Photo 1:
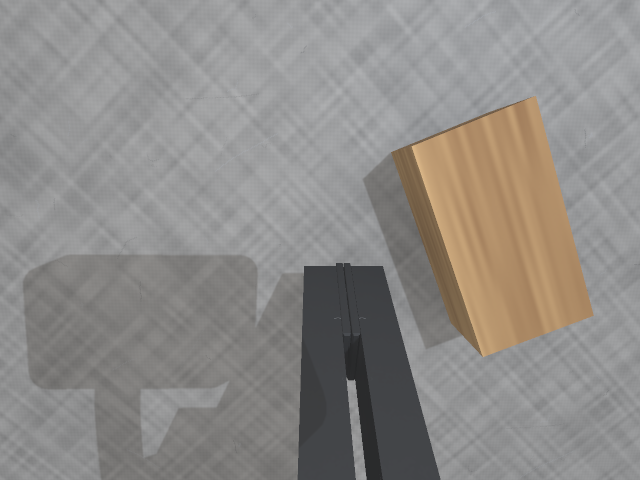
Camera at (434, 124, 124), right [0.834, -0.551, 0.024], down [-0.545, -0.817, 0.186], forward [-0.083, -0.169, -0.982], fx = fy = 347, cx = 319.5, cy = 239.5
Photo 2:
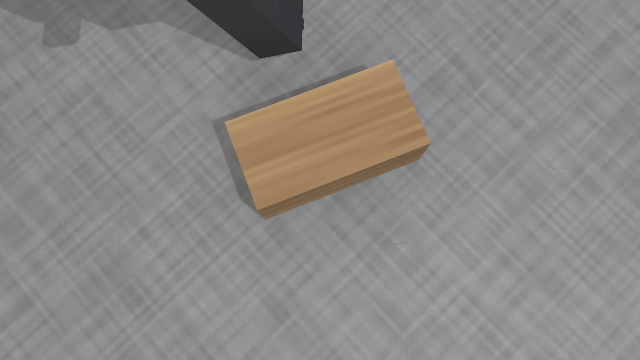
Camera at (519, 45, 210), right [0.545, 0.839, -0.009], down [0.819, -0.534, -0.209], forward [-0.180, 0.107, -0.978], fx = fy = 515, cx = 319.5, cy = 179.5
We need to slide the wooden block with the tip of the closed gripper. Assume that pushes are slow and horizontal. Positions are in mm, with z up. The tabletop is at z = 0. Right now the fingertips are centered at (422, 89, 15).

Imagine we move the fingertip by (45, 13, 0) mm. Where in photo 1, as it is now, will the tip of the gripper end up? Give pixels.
(440, 174)

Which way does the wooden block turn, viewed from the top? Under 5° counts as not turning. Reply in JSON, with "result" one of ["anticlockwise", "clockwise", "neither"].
{"result": "clockwise"}
